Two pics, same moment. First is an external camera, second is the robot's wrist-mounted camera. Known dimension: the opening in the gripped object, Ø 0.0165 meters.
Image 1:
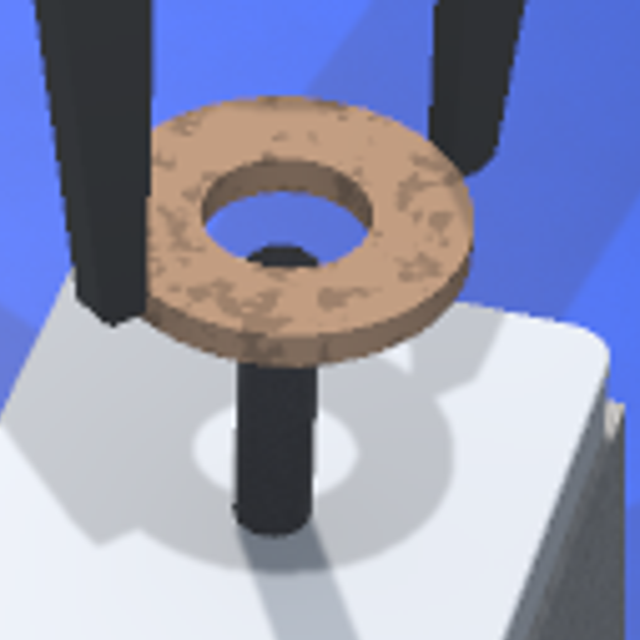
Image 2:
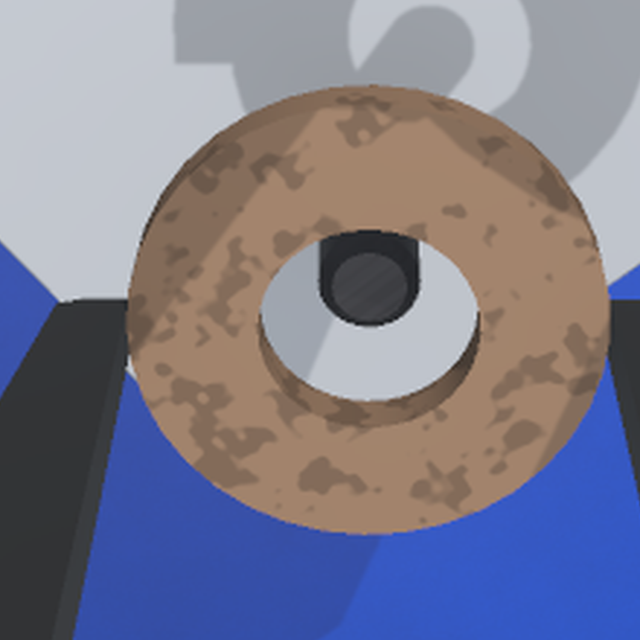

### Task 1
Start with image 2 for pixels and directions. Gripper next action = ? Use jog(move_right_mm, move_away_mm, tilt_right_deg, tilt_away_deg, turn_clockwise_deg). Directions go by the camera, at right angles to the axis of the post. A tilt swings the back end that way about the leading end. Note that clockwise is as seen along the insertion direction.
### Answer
jog(0.0, -0.5, 0, 0, 0)
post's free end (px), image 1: (282, 262)
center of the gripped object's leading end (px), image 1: (285, 247)
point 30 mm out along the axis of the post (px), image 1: (292, 5)
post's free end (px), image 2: (369, 287)
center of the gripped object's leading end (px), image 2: (369, 305)
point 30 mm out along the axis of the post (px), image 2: (372, 493)
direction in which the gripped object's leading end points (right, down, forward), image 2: [-0.03, -0.47, 0.88]
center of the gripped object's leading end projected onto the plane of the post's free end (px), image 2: (369, 293)
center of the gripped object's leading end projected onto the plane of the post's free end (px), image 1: (285, 265)
